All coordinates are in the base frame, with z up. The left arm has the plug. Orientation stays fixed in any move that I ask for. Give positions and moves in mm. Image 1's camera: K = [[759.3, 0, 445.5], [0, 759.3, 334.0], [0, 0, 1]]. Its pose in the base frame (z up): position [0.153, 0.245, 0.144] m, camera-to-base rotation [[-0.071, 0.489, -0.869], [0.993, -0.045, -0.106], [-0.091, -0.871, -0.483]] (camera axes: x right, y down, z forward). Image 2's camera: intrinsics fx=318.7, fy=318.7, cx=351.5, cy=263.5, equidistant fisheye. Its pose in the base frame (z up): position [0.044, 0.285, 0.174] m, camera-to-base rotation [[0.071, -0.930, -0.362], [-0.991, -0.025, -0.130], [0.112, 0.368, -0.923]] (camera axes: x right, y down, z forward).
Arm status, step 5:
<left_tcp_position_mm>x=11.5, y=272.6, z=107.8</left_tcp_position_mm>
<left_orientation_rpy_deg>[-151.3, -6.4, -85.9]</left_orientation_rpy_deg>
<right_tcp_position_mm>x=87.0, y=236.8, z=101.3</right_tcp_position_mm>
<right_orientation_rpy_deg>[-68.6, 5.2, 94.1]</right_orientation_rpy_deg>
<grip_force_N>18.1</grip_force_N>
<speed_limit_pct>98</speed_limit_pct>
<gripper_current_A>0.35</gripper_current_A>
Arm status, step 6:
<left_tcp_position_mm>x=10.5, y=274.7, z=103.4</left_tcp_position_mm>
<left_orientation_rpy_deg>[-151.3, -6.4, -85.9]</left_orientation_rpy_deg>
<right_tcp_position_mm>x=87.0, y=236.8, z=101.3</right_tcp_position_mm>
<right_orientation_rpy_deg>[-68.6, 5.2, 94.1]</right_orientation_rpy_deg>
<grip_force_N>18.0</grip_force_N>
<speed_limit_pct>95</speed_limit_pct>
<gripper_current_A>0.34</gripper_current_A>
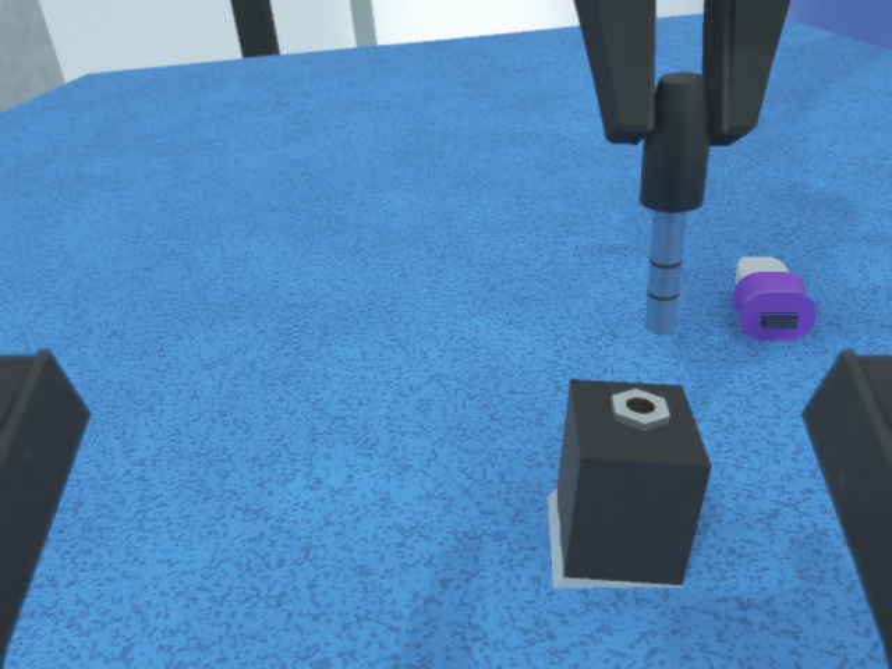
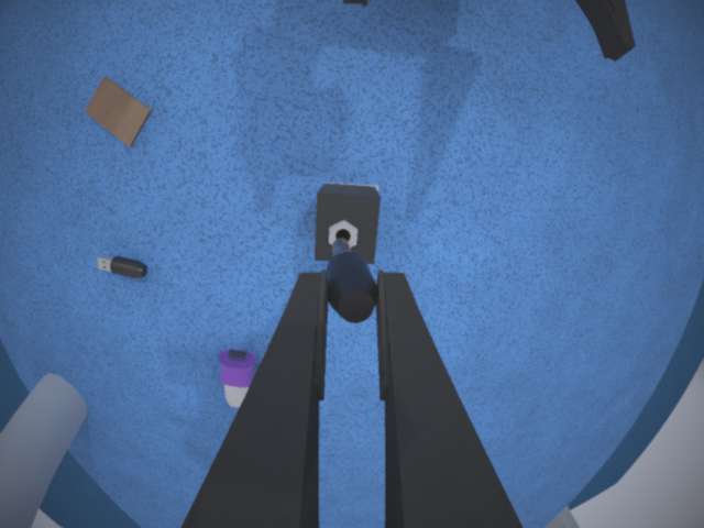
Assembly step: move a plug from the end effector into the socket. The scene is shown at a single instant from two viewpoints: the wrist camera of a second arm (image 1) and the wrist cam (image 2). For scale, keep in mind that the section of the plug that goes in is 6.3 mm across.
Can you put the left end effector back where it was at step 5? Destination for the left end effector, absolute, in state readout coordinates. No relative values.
x=11.5, y=272.6, z=107.8
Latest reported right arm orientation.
[-68.6, 5.2, 94.1]
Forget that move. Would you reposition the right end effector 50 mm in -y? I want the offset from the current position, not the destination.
x=0.0, y=-50.0, z=0.0
